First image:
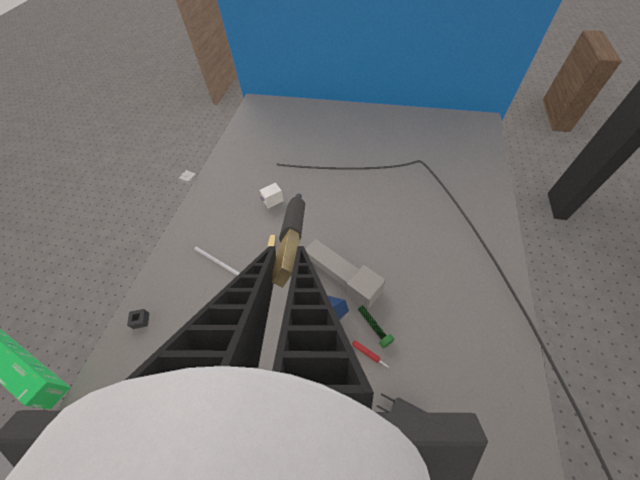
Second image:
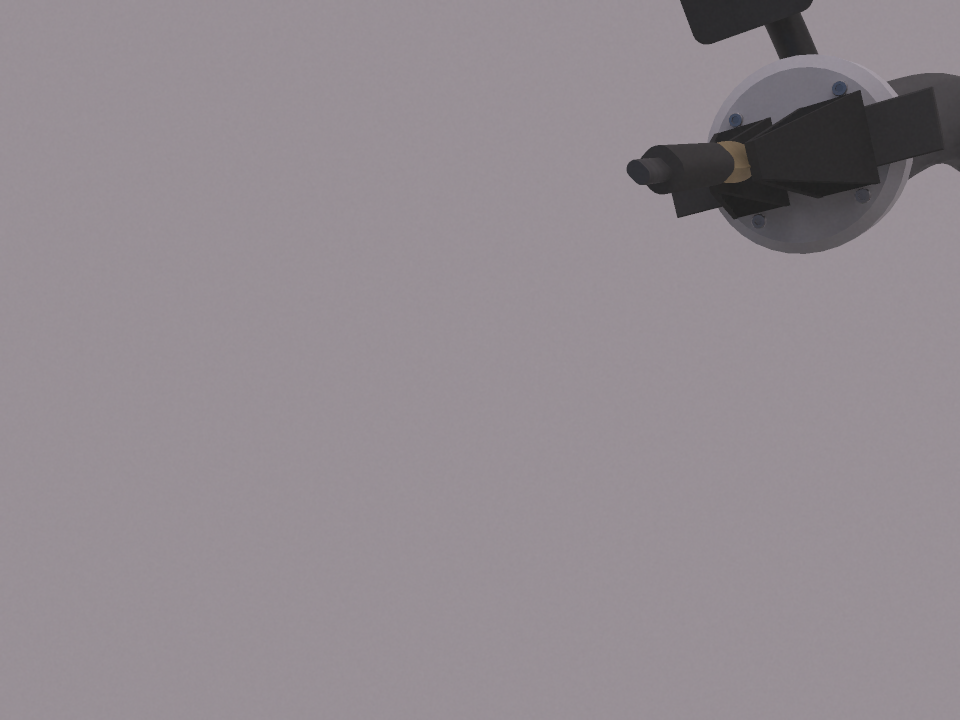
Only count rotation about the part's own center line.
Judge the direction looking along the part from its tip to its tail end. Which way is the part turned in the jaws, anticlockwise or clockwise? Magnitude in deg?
Anticlockwise, 32°
